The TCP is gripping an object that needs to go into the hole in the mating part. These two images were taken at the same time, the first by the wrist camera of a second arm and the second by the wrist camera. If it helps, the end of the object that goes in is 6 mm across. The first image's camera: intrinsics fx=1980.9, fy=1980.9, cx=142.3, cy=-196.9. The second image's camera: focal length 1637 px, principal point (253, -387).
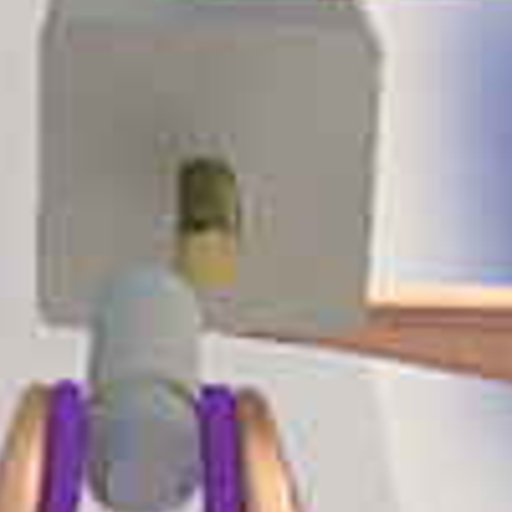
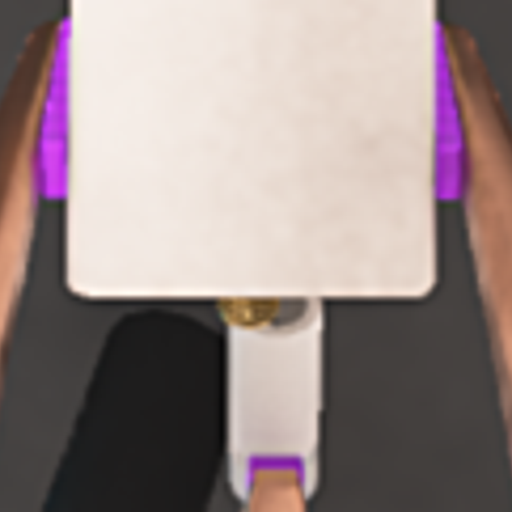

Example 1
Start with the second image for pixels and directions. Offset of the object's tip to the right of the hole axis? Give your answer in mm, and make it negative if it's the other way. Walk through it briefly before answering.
Tip at (248, 309), hole at (276, 303)
Gap along the axis ≈ 4.2 mm
Pushed straight in, it lands at (248, 343)
Its miss has a component of 27.2 px to the left
Scale that way ≈ 9.98 px/mm
Offset = 27.2 / 9.98 = 2.7 mm
=> -2.7

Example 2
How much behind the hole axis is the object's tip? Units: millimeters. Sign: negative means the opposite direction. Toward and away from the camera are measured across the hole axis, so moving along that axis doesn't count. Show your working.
The second image: tip at (248, 309), hole at (276, 303)
The first image: tip at (210, 261), hole at (144, 313)
Let g be the gap along the axis, d the offset away from the second image's camera, and s the offset to the right in the second image
s ≈ -2.7 mm
In the second image it looks -0.5 mm out along the axis: 0.76 g + 0.66 d + 0.01 s = -0.5
In the first image it looks 5.6 mm across the axis (right is positive): -1.0 d + 0.01 s = 5.6
Solving: g = 4.3 mm, d = -5.6 mm
=> -5.6
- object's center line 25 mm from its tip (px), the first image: (204, 137)
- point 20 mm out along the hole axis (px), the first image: (146, 204)
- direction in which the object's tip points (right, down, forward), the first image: [-0.01, 0.27, -0.96]
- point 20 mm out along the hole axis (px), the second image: (278, 136)
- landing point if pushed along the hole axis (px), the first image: (211, 285)

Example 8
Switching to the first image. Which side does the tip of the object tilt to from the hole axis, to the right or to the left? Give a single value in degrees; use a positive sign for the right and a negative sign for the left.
0
